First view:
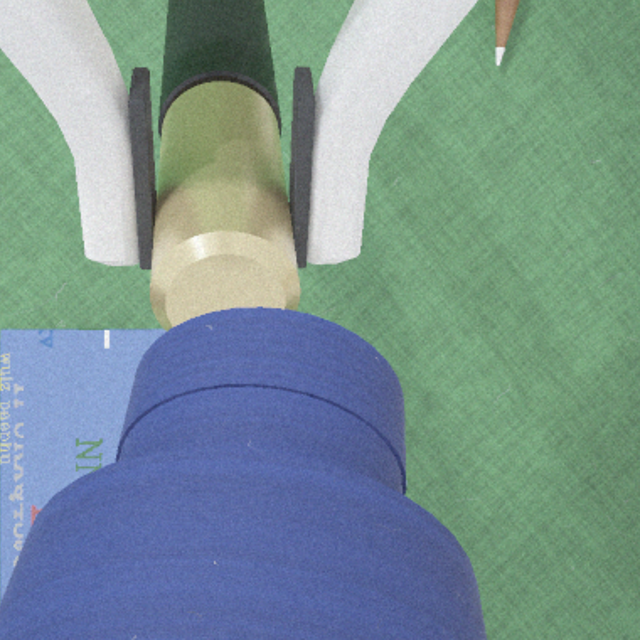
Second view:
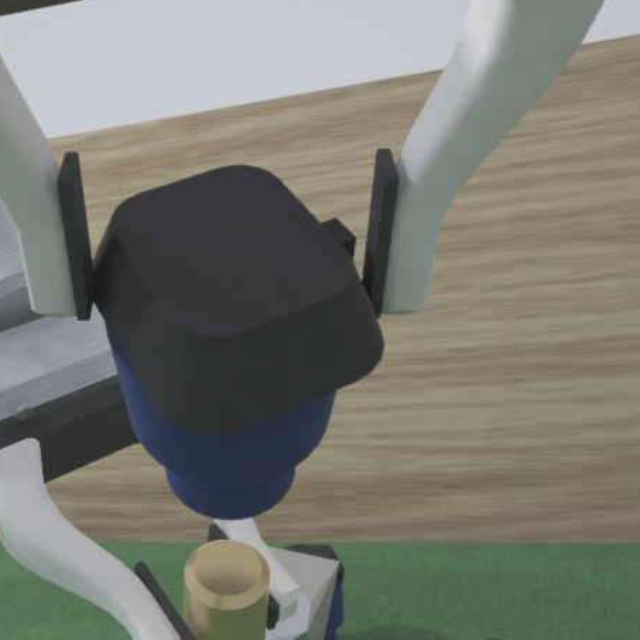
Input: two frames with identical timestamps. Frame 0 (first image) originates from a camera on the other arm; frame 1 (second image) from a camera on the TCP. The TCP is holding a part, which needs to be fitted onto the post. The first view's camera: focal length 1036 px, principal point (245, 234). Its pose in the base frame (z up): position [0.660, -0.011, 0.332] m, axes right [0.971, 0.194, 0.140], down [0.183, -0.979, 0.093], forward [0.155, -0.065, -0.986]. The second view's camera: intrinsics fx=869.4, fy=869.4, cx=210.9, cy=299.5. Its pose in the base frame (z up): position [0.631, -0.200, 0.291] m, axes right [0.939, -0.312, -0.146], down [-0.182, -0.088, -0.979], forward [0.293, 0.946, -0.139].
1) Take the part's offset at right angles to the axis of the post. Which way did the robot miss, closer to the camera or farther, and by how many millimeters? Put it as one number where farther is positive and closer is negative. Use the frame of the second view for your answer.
+6.7 mm
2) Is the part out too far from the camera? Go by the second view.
Yes
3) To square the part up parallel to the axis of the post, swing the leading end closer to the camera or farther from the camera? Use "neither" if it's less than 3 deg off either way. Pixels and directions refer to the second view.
Closer
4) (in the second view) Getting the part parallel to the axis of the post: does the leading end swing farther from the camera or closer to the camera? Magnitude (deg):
11 deg closer
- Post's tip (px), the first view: (225, 304)
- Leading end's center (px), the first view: (267, 402)
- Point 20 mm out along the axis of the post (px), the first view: (229, 415)
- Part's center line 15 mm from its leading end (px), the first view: (254, 531)
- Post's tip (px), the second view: (227, 567)
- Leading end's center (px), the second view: (230, 463)
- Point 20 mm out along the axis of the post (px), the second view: (229, 502)
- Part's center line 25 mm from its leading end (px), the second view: (229, 386)
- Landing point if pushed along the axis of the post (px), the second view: (227, 542)
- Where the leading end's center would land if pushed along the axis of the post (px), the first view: (257, 266)
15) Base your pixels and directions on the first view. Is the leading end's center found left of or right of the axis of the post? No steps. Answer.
Right
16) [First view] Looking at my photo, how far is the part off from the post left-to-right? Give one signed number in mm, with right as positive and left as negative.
+4.1 mm
